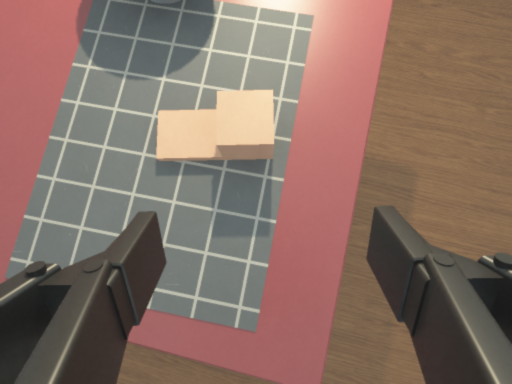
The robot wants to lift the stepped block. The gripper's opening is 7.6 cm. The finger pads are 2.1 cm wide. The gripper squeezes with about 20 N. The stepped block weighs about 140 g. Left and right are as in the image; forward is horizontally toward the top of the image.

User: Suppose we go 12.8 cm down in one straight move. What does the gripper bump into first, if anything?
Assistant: Nothing
